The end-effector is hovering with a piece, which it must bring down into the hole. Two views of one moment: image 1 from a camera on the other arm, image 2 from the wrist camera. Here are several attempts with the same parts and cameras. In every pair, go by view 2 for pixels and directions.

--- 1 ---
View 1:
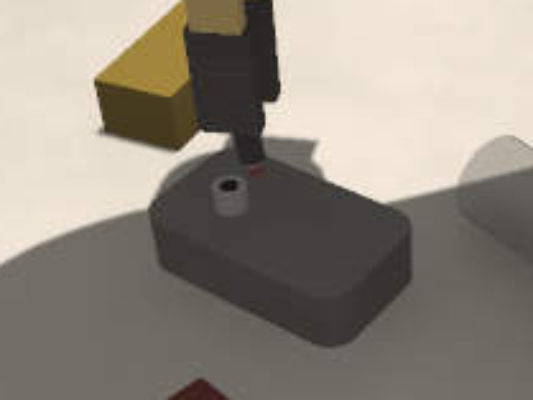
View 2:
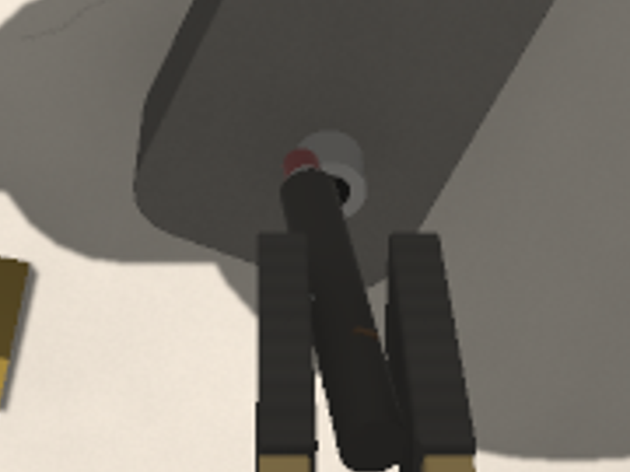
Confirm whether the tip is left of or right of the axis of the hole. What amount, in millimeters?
3.2 mm left

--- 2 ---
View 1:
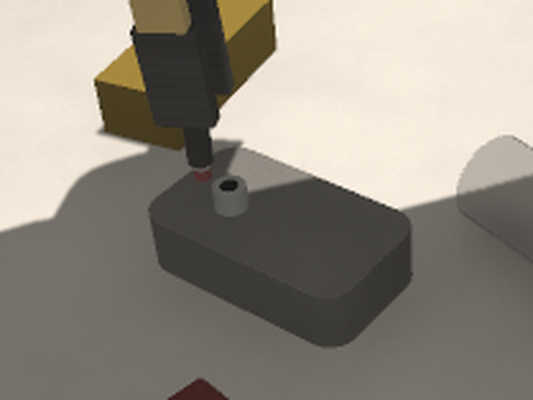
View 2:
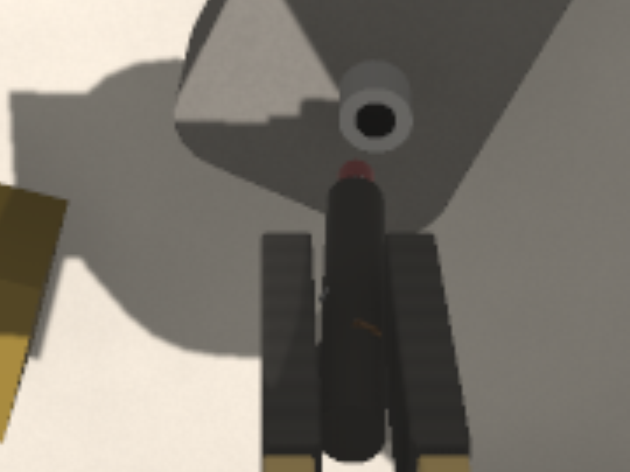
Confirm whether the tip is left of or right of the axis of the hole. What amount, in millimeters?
2.2 mm left

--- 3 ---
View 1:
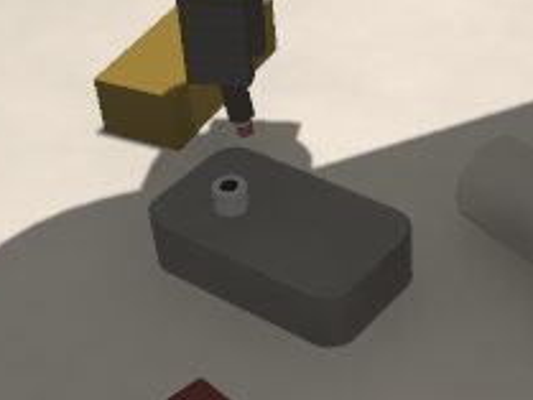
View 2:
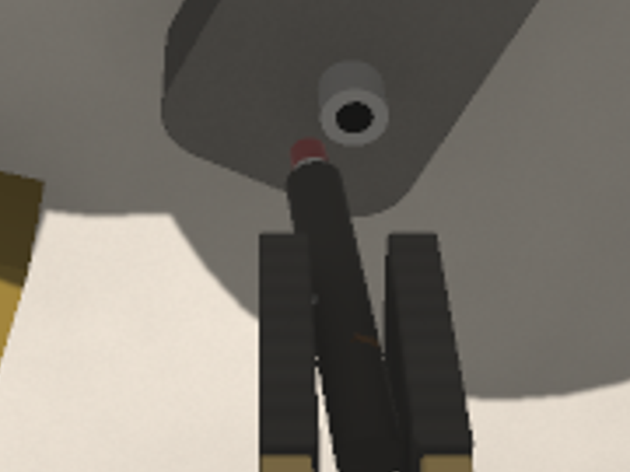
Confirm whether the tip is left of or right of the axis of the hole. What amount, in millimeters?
5.7 mm left

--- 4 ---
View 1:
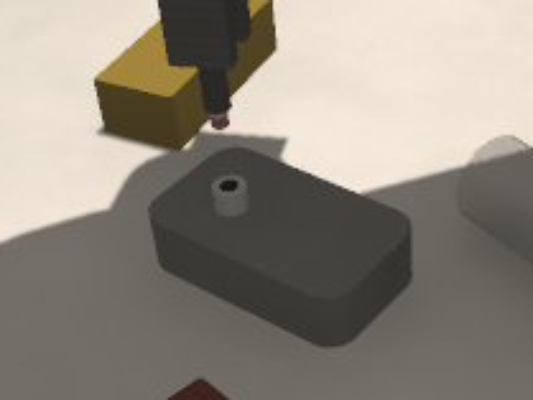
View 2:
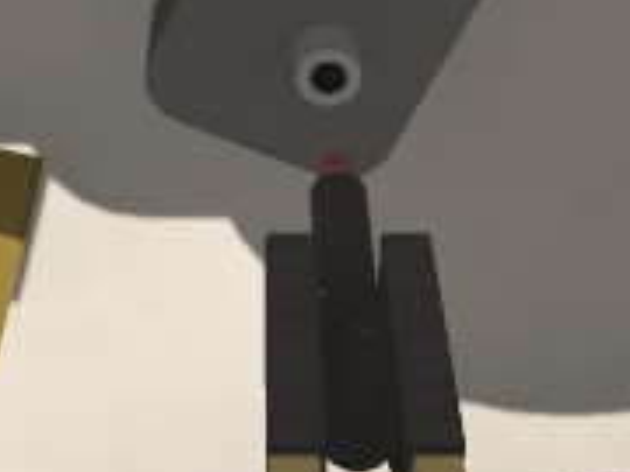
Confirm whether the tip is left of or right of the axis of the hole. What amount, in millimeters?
0.0 mm

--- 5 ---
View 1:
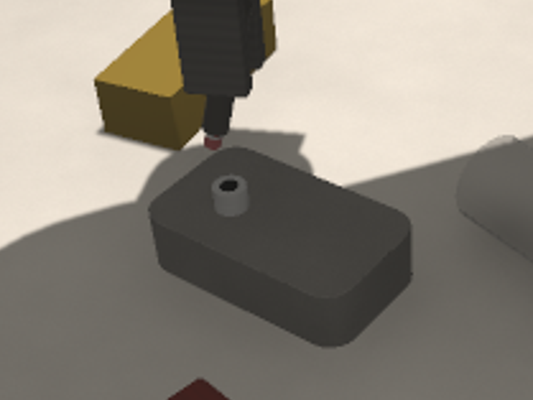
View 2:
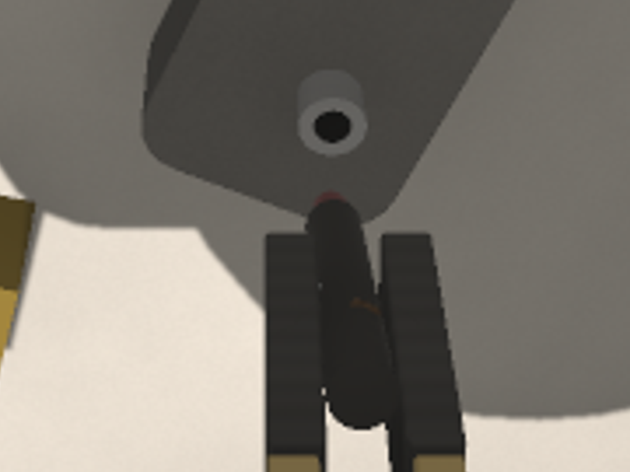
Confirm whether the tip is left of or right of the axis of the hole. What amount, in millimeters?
1.1 mm left

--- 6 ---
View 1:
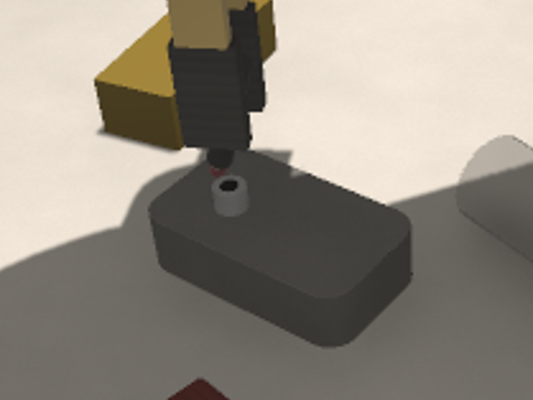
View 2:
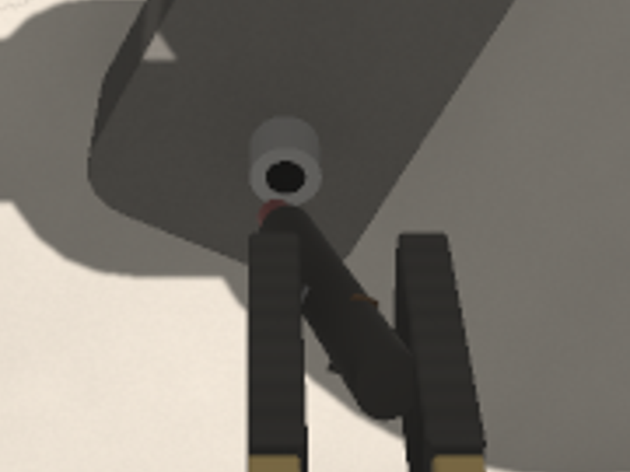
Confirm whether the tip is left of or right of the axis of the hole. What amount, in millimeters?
1.3 mm left
